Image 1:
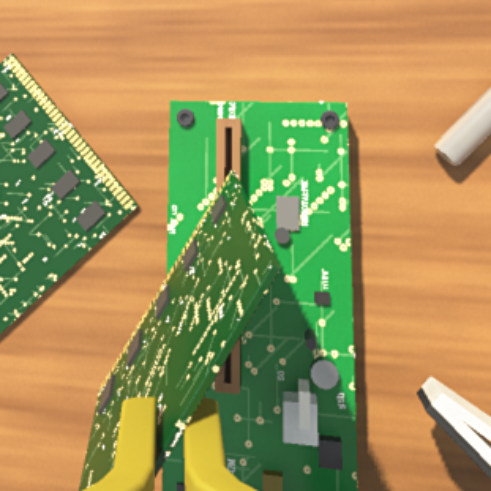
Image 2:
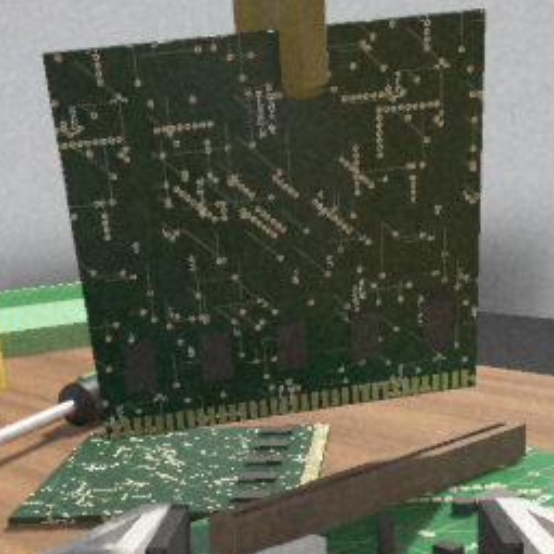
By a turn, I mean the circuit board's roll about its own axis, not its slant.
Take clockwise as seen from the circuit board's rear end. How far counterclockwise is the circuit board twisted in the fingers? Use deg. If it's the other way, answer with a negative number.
-31

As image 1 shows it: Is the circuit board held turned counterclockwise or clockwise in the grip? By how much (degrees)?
31° clockwise

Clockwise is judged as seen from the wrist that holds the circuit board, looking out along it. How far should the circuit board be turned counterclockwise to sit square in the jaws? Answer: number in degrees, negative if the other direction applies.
31
